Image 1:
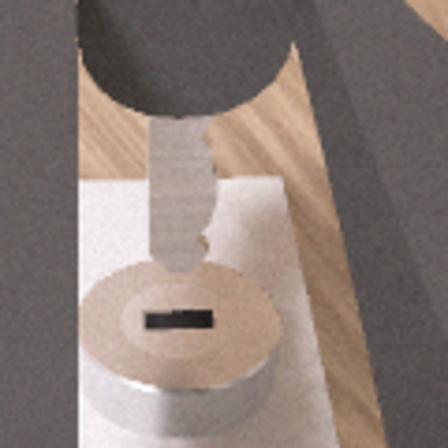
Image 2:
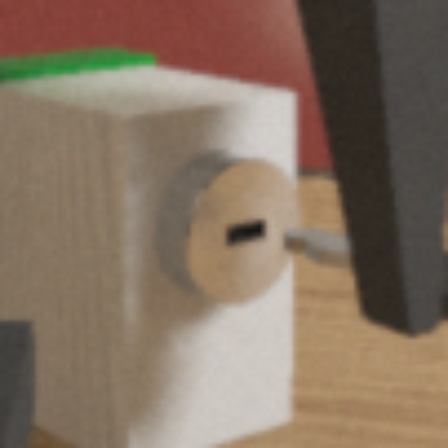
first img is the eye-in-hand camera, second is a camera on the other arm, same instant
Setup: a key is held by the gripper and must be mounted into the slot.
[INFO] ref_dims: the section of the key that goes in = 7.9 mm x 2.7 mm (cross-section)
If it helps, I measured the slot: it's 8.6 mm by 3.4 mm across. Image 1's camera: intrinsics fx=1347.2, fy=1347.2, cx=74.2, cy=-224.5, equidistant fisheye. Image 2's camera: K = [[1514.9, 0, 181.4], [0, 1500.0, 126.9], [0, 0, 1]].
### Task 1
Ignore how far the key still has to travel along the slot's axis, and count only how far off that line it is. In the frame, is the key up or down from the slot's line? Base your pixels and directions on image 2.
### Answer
It's up from the line in the frame.
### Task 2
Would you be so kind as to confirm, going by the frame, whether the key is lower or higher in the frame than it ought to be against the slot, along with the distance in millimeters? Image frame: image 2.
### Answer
Higher, 1 mm
